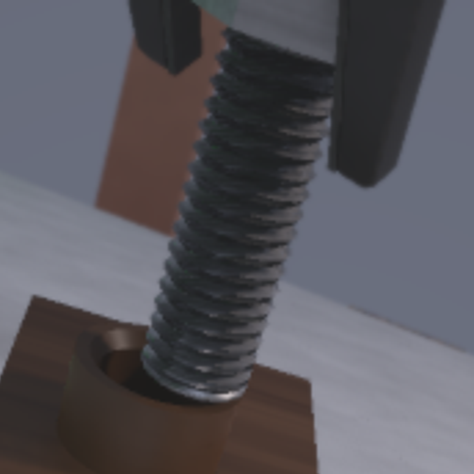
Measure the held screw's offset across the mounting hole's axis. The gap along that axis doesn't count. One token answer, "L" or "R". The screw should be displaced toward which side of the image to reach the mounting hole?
L
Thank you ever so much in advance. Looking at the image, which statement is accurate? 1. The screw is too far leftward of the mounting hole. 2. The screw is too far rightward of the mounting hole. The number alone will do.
2
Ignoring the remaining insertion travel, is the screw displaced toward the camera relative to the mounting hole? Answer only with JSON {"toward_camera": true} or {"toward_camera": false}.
{"toward_camera": true}
